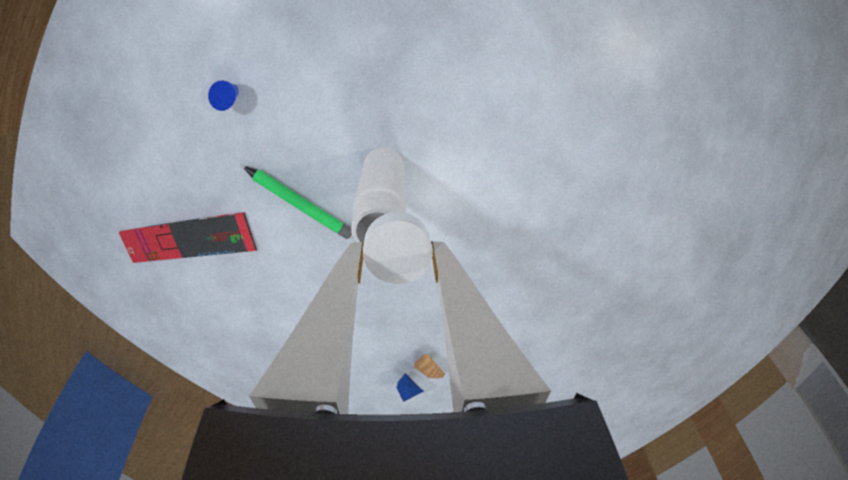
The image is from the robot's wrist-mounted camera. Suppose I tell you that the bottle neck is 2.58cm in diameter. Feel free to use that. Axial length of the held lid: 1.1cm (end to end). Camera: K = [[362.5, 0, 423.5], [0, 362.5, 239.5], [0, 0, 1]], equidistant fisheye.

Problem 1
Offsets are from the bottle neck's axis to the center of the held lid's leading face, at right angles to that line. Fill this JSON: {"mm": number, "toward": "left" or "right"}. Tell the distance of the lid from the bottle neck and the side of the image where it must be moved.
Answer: {"mm": 9.6, "toward": "left"}

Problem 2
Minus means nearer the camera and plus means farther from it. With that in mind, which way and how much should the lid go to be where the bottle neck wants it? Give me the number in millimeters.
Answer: +2.7 mm

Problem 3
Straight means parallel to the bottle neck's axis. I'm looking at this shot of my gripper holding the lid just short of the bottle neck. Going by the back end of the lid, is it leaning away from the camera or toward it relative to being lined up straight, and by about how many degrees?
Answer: Toward the camera, 8°

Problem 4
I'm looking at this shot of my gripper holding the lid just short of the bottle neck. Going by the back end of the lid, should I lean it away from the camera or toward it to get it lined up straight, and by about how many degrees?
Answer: Away from the camera, 8°

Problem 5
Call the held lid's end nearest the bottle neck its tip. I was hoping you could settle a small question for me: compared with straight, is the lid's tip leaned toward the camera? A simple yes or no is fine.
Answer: No
